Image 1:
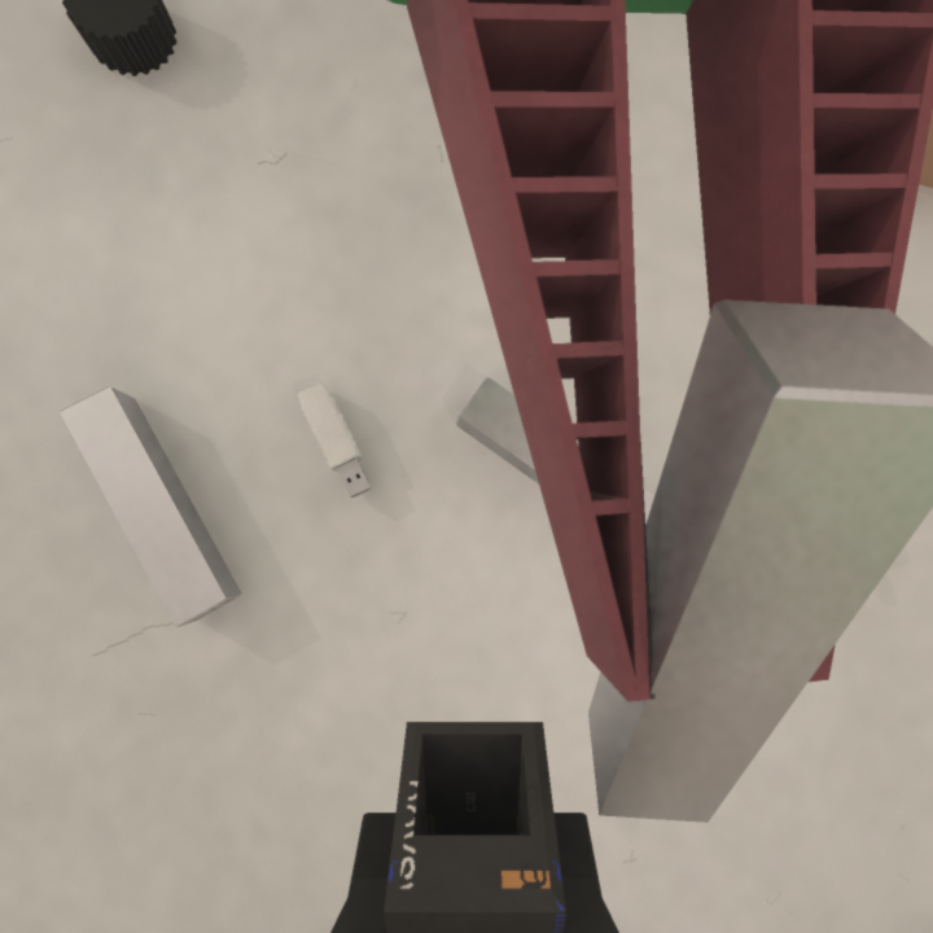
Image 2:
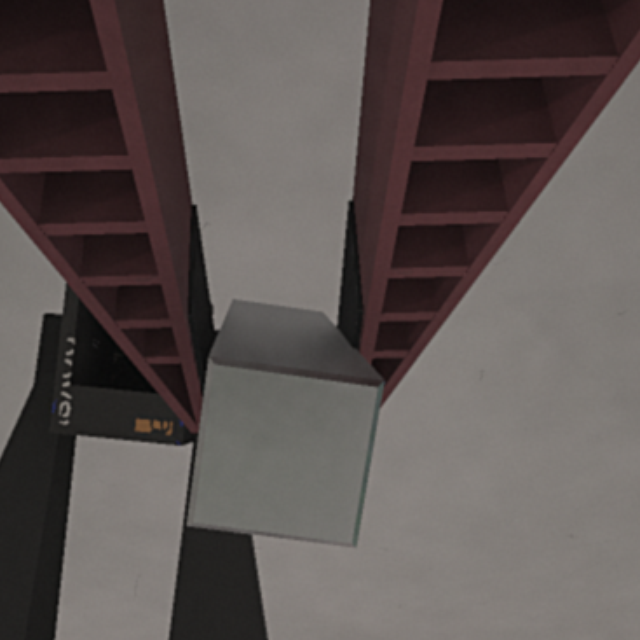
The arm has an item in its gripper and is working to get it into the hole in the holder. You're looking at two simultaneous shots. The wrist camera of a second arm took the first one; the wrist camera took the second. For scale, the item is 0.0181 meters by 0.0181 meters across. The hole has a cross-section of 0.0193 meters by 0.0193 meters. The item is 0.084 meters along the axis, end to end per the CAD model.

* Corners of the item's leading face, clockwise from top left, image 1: (591, 717), (679, 723), (701, 819), (601, 813)
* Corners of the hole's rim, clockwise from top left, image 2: (79, 290), (173, 300), (163, 394), (69, 384)
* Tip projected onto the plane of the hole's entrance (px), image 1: (641, 773)
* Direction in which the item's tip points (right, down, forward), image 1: [-0.04, 0.78, 0.63]

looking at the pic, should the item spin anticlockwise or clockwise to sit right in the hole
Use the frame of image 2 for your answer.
anticlockwise
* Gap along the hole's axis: 2.2 mm
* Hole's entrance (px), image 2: (121, 342)

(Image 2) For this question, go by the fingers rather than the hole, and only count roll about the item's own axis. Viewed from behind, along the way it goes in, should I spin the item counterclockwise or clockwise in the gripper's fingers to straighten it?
counterclockwise
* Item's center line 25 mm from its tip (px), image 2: (273, 368)

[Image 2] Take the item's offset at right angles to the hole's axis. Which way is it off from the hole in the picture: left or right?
Right

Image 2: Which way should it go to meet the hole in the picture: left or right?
Left
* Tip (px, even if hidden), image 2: (271, 349)
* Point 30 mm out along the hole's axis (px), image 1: (471, 656)
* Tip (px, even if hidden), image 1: (643, 765)
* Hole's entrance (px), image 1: (471, 780)

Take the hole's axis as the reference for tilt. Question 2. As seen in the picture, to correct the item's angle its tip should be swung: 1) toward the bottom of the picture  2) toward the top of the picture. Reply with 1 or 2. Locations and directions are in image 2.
1

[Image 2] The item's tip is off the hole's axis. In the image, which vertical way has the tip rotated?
Up
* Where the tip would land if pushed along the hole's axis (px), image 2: (271, 350)
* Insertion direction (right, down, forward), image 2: [0.00, 0.03, 1.00]
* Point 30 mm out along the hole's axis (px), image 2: (89, 327)

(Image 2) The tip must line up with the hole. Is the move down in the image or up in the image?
Up

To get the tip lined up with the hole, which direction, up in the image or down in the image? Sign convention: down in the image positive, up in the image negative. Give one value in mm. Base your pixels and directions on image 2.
-1.7
